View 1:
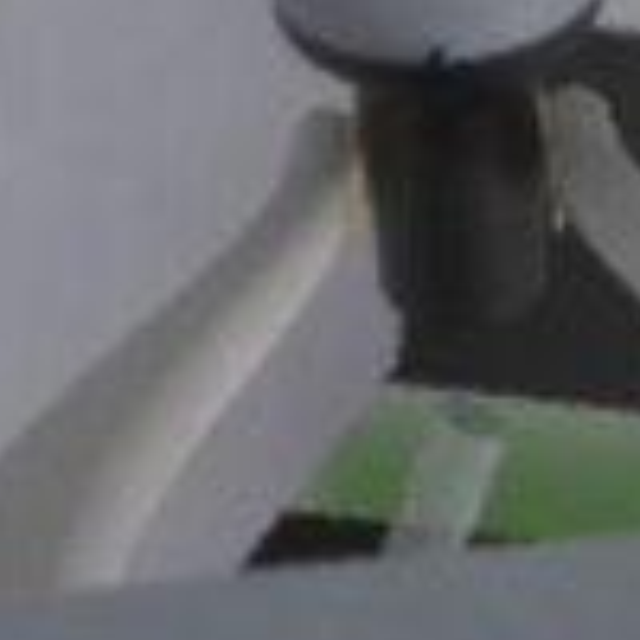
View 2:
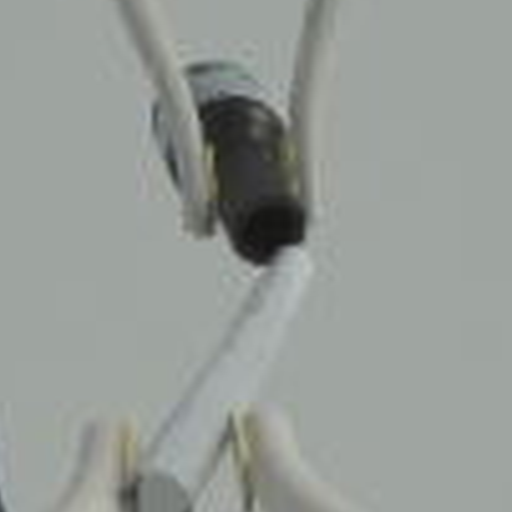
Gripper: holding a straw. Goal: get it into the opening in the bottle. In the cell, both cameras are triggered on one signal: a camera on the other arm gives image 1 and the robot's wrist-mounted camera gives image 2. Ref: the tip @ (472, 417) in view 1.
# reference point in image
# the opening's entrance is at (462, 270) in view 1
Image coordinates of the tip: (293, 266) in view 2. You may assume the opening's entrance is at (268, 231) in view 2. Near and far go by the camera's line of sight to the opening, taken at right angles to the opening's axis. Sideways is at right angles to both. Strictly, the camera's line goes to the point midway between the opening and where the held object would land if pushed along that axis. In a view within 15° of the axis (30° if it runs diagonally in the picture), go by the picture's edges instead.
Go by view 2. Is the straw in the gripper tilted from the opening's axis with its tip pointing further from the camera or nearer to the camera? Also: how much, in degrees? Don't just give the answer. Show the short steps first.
Tip at (293, 266)
50 mm back along its center line: (259, 325)
If it were straight, that would be at (362, 397)
The difference has a component of 91.0 px nearer to the camera
At about 4.19 px/mm, that's 91.0 / 4.19 = 21.7 mm
Its rear end leans asin(21.7 / 50) = 26° that way, so its tip points further from the camera
Answer: further, 26°
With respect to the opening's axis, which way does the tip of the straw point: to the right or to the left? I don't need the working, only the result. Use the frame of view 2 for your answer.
right
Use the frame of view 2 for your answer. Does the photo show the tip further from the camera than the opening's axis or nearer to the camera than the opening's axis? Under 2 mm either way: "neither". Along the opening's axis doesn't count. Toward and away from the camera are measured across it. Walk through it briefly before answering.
View 2: tip at (293, 266), opening at (268, 231)
View 1: tip at (472, 417), opening at (462, 270)
Let g be the gap along the axis, d the offset away from view 2's camera, and s the offset to the right in view 2
s ≈ 1.1 mm
In view 2 it looks 9.3 mm out along the axis: 0.53 g + 0.85 d = 9.3
In view 1 it looks 17.9 mm out along the axis: 0.72 g - 0.63 d + 0.29 s = 17.9
Solving: g = 22.0 mm, d = -2.8 mm
Answer: nearer
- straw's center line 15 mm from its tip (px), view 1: (435, 519)
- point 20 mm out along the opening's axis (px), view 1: (471, 387)
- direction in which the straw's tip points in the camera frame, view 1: [0.33, -0.90, -0.29]
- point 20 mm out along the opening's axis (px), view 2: (291, 273)
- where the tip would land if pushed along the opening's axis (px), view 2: (268, 219)
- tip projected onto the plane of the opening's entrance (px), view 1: (462, 289)
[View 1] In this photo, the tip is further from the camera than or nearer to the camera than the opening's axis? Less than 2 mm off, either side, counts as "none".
nearer
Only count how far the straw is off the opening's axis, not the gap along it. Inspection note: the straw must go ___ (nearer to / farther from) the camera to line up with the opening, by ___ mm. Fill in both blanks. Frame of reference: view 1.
Farther from, 3.0 mm
